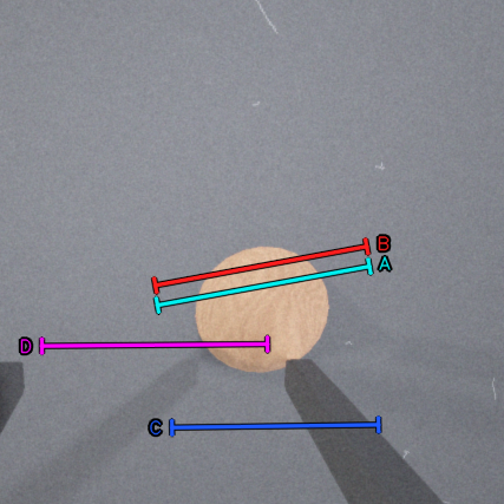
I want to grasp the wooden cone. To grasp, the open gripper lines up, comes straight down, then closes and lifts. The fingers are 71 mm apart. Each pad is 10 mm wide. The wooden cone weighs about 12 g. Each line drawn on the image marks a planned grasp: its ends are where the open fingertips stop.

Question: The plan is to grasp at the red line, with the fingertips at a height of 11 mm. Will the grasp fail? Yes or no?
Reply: Yes
